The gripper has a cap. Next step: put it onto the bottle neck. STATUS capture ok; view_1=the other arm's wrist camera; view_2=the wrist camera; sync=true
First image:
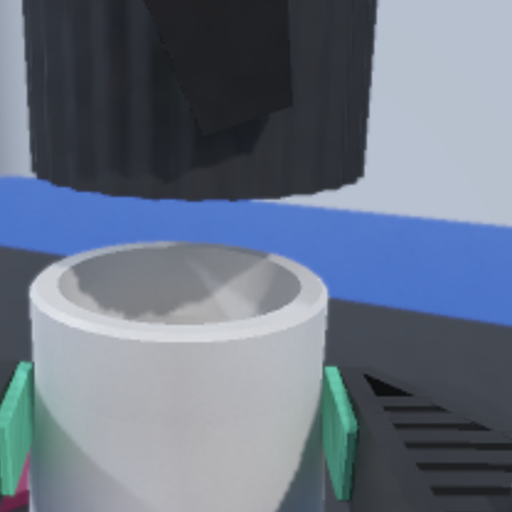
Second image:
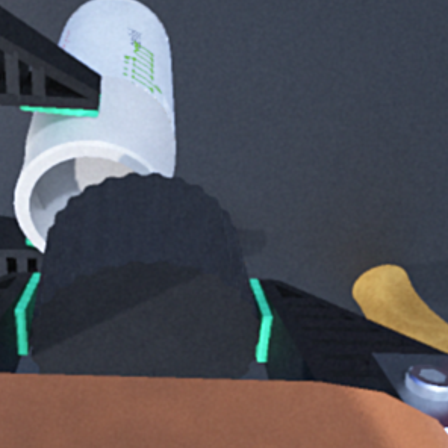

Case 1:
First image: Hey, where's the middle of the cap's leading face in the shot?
[197, 168]
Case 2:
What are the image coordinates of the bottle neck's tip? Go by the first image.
[179, 281]
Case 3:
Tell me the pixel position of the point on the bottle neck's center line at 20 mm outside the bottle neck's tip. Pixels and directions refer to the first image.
[181, 113]
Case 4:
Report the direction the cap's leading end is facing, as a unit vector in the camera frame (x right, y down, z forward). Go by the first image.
[-0.01, 0.93, 0.37]
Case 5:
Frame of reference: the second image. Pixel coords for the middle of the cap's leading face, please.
[142, 255]
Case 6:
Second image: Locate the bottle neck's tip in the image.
[93, 213]
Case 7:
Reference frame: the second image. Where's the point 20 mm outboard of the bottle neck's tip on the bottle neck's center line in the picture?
[85, 269]
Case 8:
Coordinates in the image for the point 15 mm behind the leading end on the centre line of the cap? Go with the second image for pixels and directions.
[144, 303]
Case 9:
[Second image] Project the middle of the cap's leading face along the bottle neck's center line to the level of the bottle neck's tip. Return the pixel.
[143, 225]
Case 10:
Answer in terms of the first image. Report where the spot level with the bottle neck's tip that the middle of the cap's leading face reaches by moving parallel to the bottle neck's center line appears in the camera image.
[195, 253]
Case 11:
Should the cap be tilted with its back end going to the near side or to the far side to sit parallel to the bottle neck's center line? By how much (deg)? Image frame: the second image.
0°
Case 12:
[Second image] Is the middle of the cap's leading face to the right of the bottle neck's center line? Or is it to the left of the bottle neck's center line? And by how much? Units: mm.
Right, 12 mm
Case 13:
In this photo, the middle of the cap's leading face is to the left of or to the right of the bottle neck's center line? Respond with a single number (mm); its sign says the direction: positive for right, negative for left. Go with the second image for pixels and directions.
12
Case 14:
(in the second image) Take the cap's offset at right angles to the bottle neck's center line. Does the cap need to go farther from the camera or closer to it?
Closer to the camera, by 2 mm.
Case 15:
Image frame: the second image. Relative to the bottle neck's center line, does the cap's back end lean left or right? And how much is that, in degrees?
Right, 2°
